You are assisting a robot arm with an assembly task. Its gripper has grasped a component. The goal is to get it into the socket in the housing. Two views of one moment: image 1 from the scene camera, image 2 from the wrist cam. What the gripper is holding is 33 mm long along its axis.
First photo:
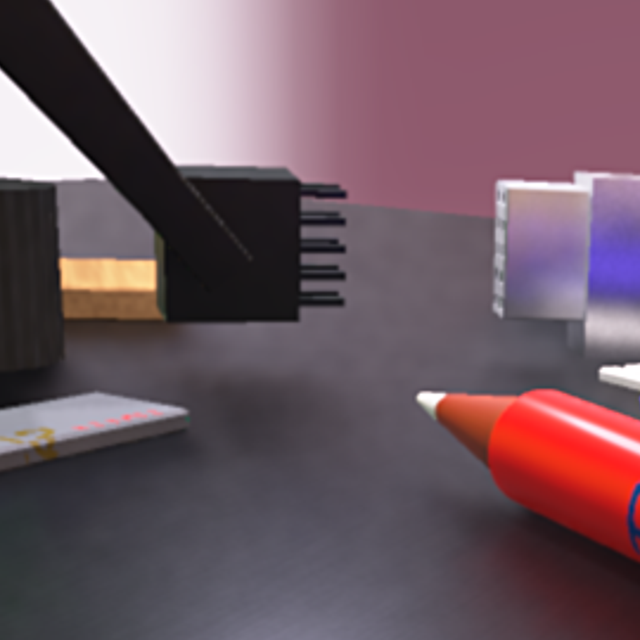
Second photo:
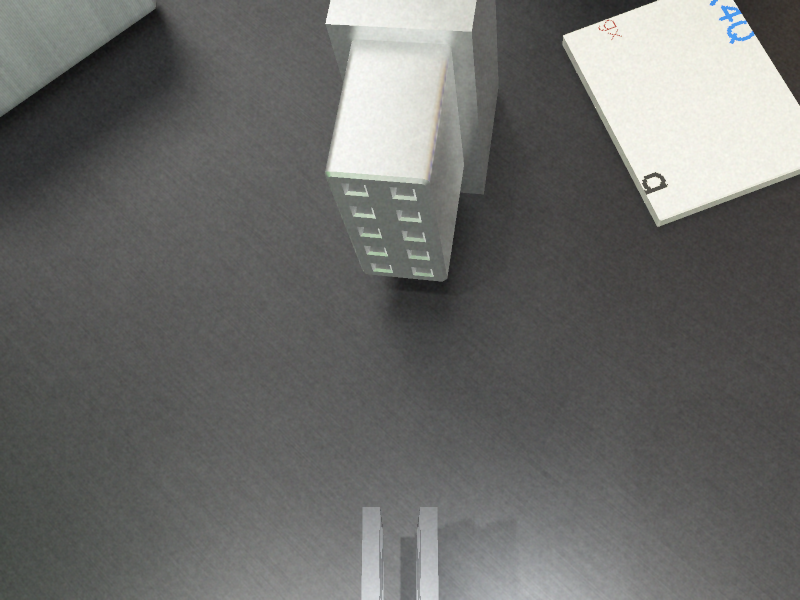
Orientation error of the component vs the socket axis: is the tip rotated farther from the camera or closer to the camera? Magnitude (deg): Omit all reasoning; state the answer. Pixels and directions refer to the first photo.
Farther, 9°

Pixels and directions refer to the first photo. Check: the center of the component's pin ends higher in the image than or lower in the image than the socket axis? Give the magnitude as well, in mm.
0 mm

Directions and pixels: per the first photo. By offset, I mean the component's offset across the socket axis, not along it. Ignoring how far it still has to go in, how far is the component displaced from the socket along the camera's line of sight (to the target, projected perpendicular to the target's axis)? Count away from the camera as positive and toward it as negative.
-6 mm

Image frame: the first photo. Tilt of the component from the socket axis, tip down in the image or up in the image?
Up

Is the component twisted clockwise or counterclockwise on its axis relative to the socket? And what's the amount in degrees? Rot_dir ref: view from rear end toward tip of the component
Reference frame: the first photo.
Clockwise, 7°
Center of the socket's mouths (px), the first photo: (499, 249)
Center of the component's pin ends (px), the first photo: (341, 245)
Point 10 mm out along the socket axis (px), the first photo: (449, 248)
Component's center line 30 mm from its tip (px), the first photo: (177, 244)
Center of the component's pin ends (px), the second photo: (400, 523)
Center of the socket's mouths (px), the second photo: (391, 234)
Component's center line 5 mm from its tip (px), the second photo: (400, 575)
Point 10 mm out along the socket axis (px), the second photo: (377, 317)
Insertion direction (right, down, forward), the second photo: [0.15, -0.93, 0.35]
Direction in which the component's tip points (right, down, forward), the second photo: [0.00, -0.93, 0.36]
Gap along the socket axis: 31 mm
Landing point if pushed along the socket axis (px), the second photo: (443, 237)
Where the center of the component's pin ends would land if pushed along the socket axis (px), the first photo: (505, 251)
